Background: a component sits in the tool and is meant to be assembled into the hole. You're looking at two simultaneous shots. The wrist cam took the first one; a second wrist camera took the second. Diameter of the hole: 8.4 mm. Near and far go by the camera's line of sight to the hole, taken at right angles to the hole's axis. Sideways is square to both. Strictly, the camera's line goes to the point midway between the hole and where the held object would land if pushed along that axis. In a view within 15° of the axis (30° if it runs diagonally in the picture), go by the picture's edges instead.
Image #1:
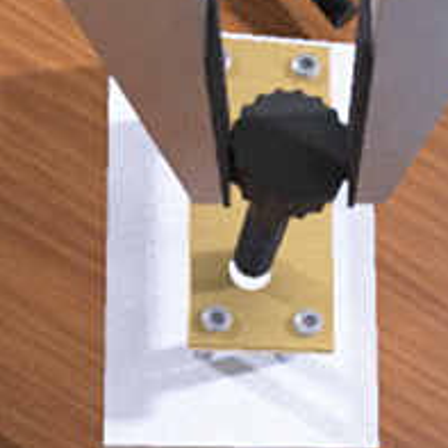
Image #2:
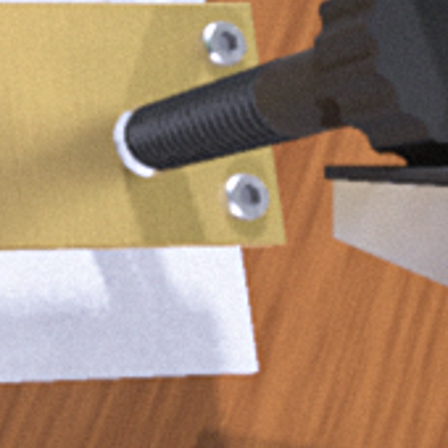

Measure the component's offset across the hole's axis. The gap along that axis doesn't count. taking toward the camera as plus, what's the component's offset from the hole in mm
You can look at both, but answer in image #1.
-0.7 mm
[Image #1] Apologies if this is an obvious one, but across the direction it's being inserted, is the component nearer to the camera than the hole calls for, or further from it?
further
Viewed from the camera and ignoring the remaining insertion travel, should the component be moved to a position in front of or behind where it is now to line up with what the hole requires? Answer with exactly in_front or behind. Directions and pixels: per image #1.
in_front
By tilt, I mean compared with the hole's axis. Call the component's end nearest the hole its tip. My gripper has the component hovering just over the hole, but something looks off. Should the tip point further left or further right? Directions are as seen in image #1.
Further left.
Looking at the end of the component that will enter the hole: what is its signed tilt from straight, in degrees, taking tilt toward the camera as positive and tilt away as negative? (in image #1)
5°
